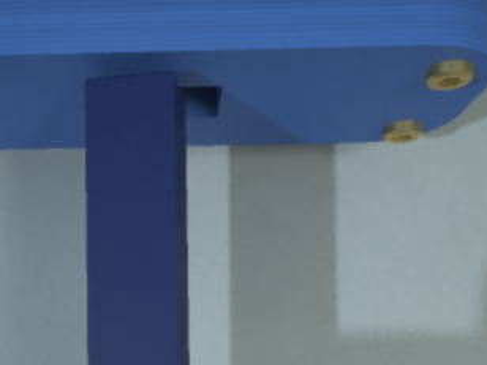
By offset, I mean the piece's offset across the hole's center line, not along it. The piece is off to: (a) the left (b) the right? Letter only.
a

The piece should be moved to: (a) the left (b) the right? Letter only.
b

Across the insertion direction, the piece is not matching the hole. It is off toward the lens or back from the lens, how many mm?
Toward the lens, 6.7 mm.

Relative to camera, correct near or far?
Far

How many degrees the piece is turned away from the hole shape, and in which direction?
9° counterclockwise

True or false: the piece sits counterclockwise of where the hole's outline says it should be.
True.
